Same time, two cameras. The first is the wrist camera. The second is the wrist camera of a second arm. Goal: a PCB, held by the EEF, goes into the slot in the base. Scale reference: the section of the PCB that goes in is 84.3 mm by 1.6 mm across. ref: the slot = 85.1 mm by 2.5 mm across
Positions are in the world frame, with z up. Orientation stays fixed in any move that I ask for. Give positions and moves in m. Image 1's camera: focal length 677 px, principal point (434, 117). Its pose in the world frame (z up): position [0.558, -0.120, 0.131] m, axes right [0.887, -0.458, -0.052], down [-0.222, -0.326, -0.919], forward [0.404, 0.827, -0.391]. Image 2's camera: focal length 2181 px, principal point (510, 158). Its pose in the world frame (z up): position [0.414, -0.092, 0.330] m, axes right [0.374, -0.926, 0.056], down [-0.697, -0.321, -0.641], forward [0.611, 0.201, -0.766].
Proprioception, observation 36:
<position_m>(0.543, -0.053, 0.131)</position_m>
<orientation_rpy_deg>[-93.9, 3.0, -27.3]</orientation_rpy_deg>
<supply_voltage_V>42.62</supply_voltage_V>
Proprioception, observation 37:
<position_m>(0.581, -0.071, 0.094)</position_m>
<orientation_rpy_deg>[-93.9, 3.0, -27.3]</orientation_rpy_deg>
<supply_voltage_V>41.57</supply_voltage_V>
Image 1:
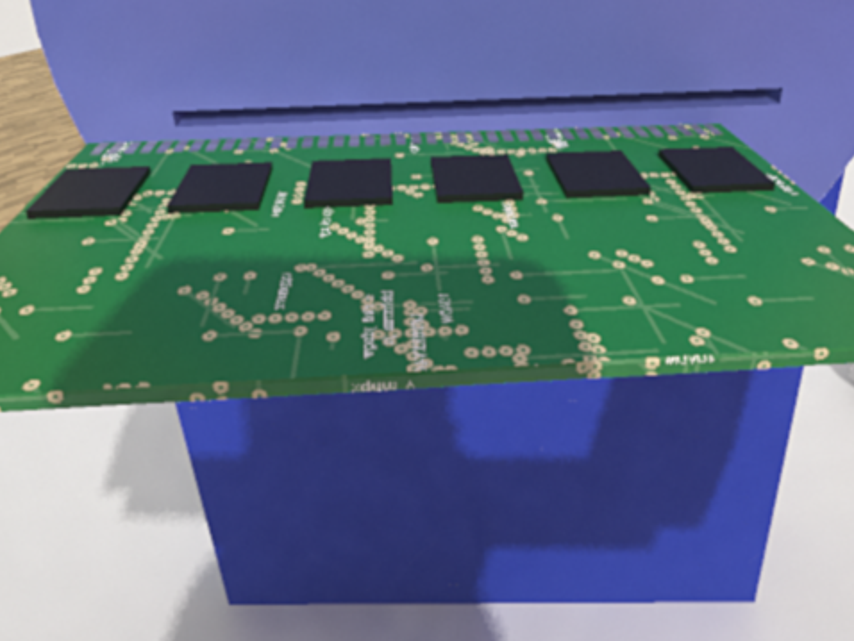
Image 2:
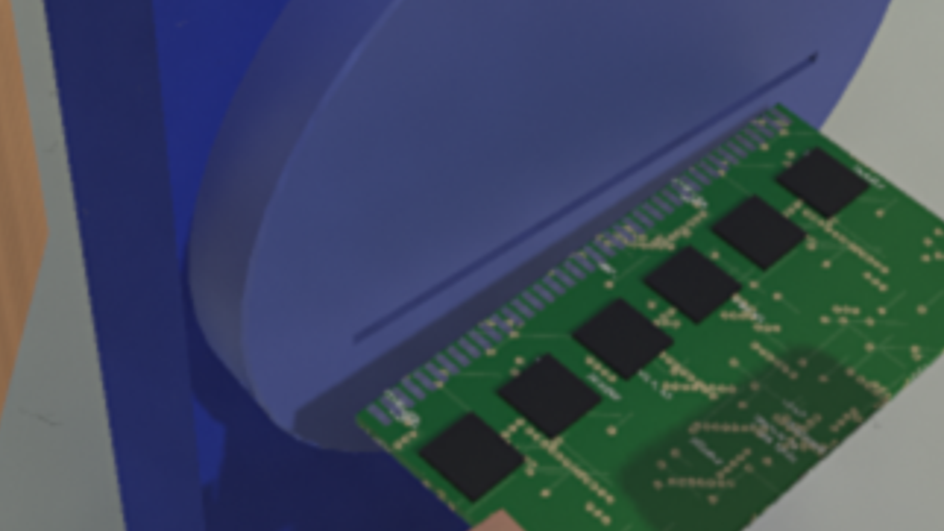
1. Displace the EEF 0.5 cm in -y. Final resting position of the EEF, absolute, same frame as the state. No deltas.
(0.581, -0.076, 0.094)
